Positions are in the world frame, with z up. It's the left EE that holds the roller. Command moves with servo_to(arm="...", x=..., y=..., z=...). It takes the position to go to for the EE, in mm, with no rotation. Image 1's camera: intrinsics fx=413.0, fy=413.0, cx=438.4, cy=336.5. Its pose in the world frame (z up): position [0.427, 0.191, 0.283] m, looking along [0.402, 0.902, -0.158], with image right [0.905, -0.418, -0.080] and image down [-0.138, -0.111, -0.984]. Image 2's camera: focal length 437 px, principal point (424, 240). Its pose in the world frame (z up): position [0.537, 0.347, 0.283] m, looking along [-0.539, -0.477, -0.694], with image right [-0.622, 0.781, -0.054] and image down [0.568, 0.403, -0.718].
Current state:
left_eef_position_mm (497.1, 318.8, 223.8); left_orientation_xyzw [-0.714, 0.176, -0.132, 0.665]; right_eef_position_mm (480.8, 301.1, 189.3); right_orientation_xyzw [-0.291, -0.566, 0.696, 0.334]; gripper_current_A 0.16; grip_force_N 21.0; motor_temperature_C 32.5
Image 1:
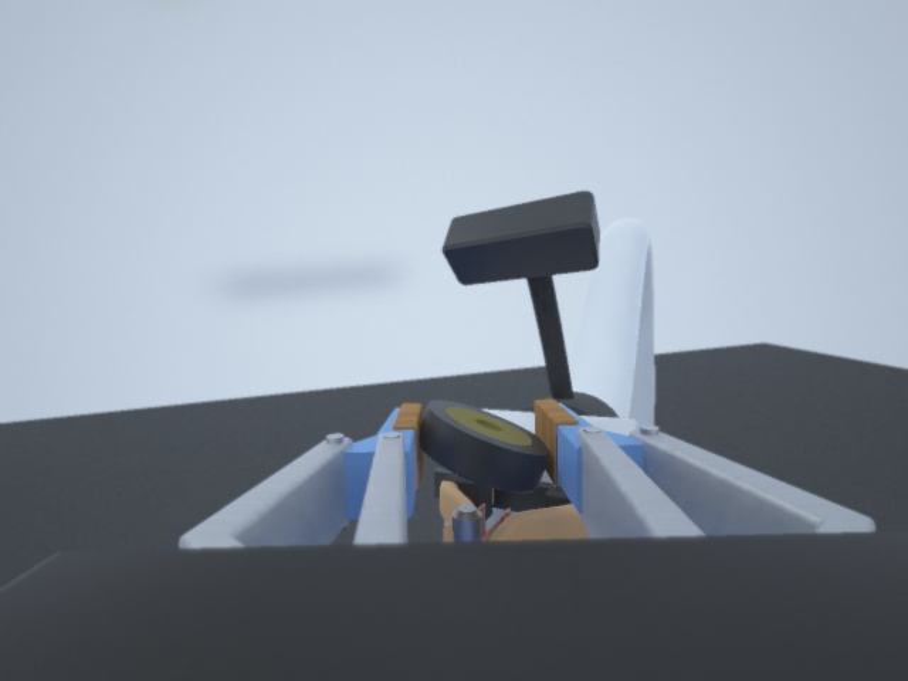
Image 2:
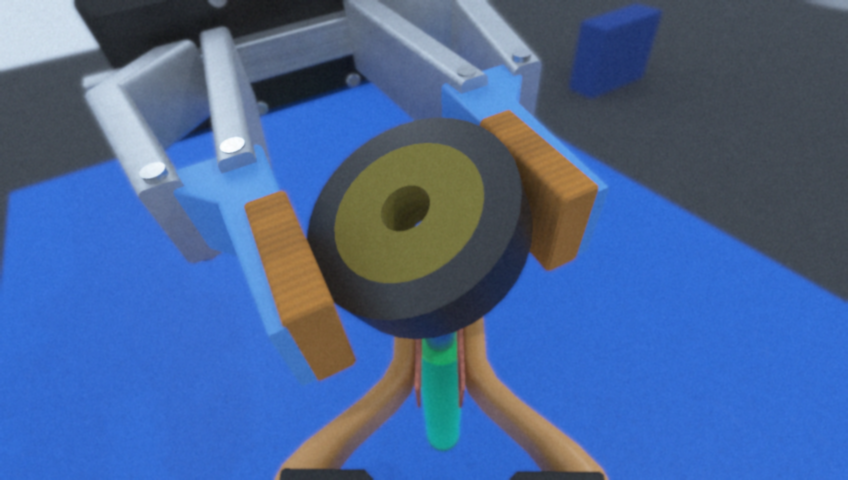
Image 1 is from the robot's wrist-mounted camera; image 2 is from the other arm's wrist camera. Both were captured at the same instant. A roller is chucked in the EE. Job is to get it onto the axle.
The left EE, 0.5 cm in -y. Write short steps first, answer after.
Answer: Now at (497.1, 318.8, 223.8)
Move by (0.0, -5.0, 0.0)
x: 497.1 + 0.0 = 497.1
y: 318.8 - 5.0 = 313.8
z: 223.8 + 0.0 = 223.8
Answer: servo_to(arm="left", x=497.1, y=313.8, z=223.8)
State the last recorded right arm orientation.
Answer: [-0.291, -0.566, 0.696, 0.334]
